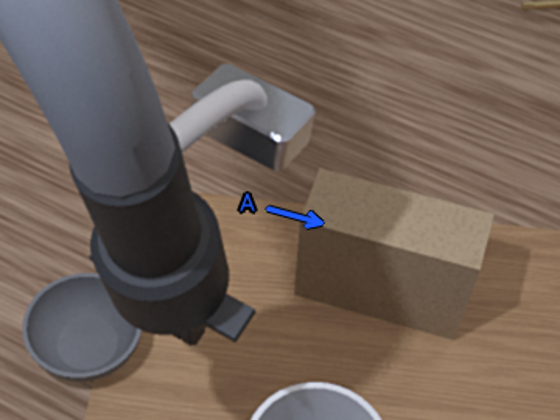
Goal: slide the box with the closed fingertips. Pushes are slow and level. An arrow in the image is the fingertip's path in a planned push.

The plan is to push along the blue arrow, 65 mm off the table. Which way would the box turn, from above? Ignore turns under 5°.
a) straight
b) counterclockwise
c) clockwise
a
